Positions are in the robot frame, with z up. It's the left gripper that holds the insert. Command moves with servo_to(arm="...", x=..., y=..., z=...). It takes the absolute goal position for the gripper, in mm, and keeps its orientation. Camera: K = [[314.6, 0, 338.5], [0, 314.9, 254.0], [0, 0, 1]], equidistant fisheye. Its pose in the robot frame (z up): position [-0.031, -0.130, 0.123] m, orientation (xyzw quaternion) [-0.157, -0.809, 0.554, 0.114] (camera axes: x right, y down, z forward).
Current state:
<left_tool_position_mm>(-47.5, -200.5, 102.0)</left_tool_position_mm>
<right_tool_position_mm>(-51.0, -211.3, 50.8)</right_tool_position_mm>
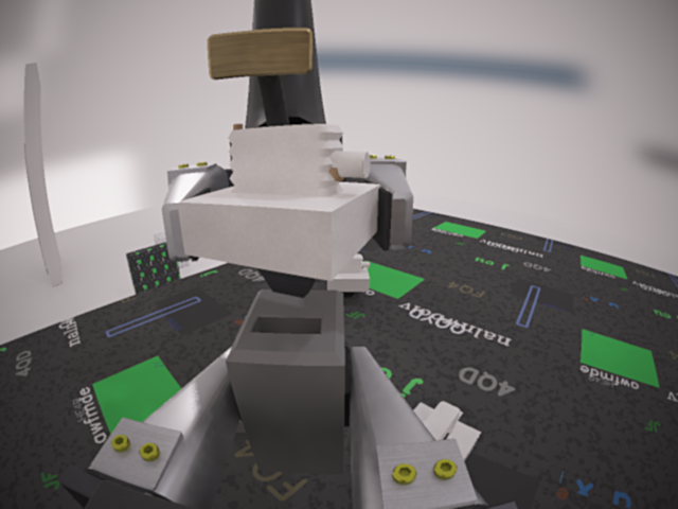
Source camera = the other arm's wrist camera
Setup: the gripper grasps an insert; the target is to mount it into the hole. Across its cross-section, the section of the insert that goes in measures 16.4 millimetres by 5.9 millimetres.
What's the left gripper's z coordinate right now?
102.0 mm
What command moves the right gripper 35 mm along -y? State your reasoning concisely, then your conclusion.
Now at (-51.0, -211.3, 50.8)
Move by (0.0, -35.0, 0.0)
x: -51.0 + 0.0 = -51.0
y: -211.3 - 35.0 = -246.3
z: 50.8 + 0.0 = 50.8
Answer: servo_to(arm="right", x=-51.0, y=-246.3, z=50.8)
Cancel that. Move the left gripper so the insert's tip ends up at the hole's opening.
servo_to(arm="left", x=-45.6, y=-199.4, z=92.8)
